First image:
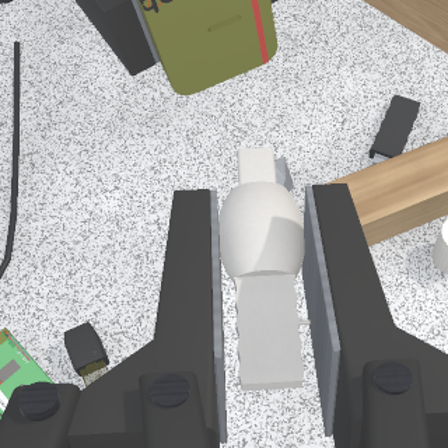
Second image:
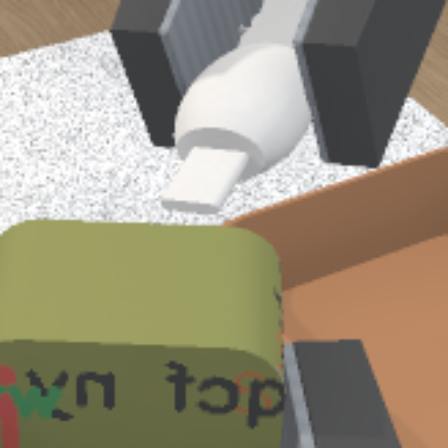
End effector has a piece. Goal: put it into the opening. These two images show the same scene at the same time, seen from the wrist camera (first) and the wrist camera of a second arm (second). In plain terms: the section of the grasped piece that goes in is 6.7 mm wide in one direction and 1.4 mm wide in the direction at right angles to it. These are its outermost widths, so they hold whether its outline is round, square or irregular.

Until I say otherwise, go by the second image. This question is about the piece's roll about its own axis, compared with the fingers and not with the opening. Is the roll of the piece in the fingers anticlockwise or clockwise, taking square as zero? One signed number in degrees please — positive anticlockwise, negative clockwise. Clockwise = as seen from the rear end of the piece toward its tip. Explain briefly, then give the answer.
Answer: Across its tip, its midline runs from [159, 203] to [218, 210]
Square in the fingers, that would run from [159, 203] to [218, 210]
So it's rolled about 0°
=> 0
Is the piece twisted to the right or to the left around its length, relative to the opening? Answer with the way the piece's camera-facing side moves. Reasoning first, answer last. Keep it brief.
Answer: Across its tip, its midline runs from [159, 203] to [218, 210]
Matched to the opening, that would run from [159, 199] to [218, 214]
So it's rolled about 9° to the left
=> Left
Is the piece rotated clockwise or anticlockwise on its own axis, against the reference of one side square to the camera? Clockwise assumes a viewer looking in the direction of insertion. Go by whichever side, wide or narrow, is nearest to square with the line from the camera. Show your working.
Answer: Across its tip, its midline runs from [159, 203] to [218, 210]
Square to the camera, that would run from [161, 190] to [216, 223]
So it's rolled about 32° clockwise
=> Clockwise
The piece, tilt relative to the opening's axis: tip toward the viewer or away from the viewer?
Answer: Away
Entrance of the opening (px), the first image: [224, 23]
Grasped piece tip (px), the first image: [255, 150]
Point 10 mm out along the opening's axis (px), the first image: [244, 59]
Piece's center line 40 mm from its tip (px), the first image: [270, 356]
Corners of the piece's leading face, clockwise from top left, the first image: [236, 148], [273, 146], [273, 151], [236, 153]
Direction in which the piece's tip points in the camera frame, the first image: [-0.07, -0.84, 0.53]
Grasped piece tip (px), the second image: [188, 207]
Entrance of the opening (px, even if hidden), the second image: [111, 384]
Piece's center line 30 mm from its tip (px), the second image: [280, 54]
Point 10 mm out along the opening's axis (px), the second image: [118, 316]
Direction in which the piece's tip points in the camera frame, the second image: [-0.37, 0.68, -0.63]
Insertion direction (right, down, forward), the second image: [-0.05, 0.66, -0.75]
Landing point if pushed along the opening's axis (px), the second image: [179, 390]
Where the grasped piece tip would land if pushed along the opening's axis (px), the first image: [196, 36]
